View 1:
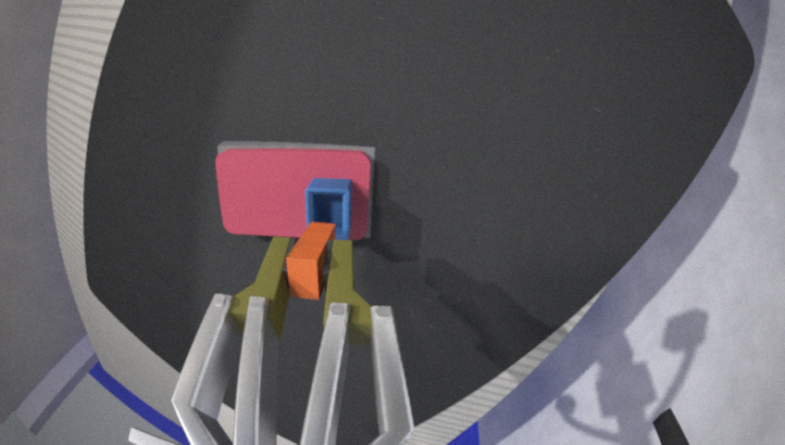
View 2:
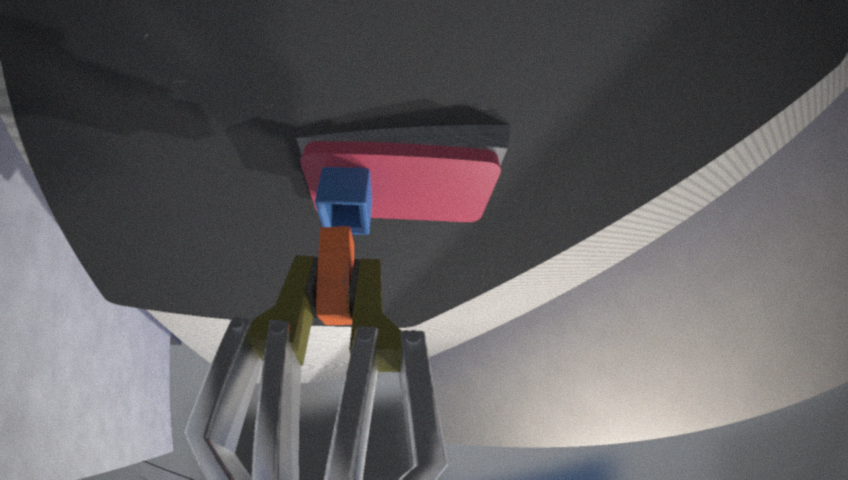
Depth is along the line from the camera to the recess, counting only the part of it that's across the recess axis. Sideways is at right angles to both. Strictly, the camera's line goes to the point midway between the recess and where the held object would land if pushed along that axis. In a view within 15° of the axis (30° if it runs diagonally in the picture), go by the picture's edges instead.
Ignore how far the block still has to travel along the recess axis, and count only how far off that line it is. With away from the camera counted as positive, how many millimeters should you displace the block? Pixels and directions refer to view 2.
7 mm

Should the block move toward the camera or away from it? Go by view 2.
away

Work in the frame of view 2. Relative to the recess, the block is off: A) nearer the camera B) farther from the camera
A

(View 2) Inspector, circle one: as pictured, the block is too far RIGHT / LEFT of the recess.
Left

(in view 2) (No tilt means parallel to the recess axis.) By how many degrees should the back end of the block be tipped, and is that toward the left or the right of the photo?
5°, toward the left.

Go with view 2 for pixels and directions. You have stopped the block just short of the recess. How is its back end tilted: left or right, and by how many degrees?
Right, 5°

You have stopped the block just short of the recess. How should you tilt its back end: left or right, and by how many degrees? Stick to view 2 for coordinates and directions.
Left, 5°
